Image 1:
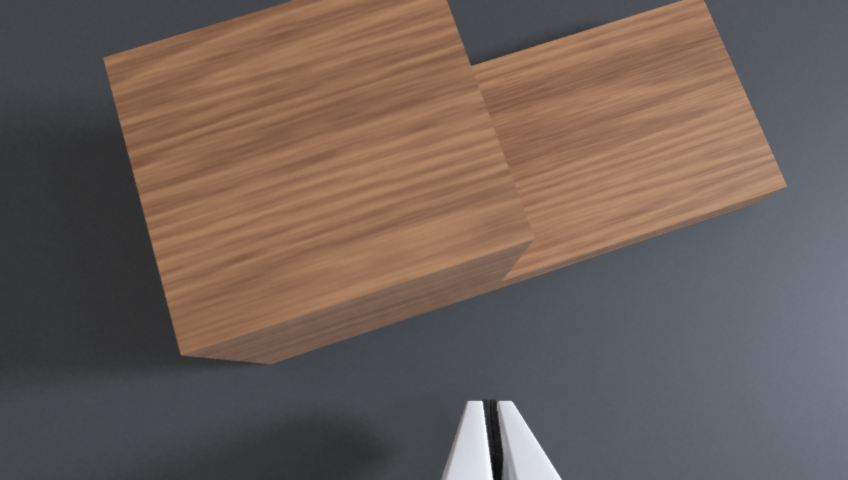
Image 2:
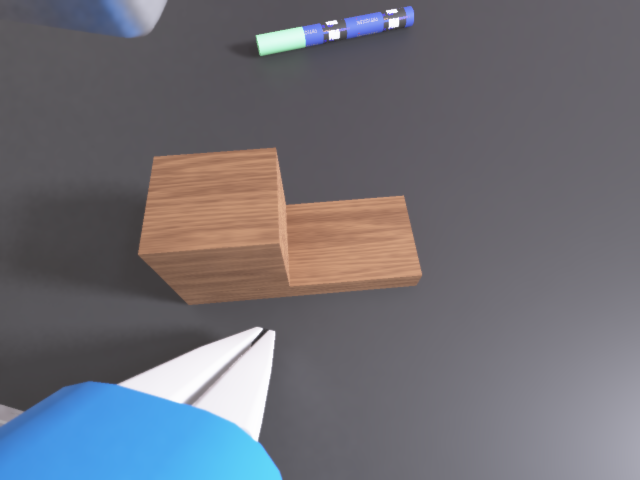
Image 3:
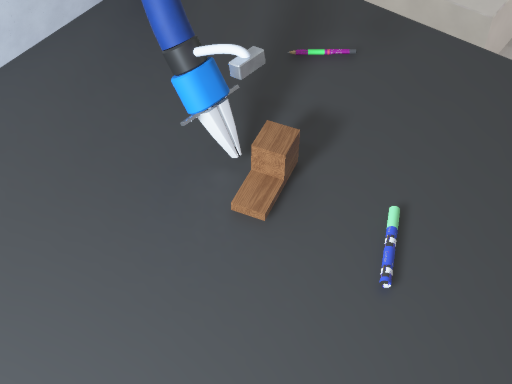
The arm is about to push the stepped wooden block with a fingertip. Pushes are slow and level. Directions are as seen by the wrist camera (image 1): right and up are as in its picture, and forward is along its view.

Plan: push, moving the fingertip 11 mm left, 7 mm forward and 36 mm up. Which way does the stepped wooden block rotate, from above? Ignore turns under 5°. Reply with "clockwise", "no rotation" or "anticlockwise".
no rotation

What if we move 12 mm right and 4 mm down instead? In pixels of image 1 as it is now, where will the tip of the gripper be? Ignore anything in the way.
(538, 441)

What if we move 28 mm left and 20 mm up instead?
(362, 335)
